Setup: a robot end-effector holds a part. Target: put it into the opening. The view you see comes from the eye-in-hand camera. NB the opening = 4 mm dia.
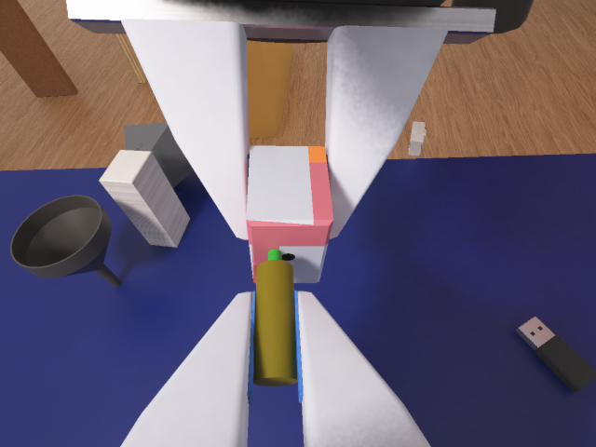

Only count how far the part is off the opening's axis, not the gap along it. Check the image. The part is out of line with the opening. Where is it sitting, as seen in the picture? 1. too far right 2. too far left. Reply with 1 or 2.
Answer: 2
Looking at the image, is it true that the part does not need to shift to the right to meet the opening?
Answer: No
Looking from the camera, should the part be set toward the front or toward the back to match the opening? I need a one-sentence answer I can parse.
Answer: It should be set toward the back.
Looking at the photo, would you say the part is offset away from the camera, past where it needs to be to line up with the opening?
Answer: No
